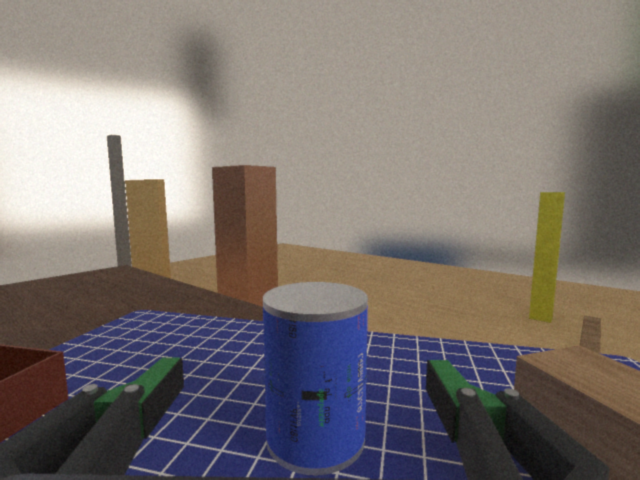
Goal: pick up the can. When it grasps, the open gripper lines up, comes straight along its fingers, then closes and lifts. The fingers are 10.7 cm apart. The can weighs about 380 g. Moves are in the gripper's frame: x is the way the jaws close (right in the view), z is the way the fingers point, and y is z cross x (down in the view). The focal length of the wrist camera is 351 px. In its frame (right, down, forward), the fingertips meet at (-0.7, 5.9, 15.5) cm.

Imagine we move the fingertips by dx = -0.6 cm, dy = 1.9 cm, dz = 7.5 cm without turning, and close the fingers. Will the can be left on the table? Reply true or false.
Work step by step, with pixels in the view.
Open fingertips: (221, 340) and (383, 341)
Their height above the table: 8.6 cm
Way in: clear.
The fingers overlap it by 1.5 cm from their tips.
They meet a corner or a slope.
That's too steep for friction to hold.
Answer: true
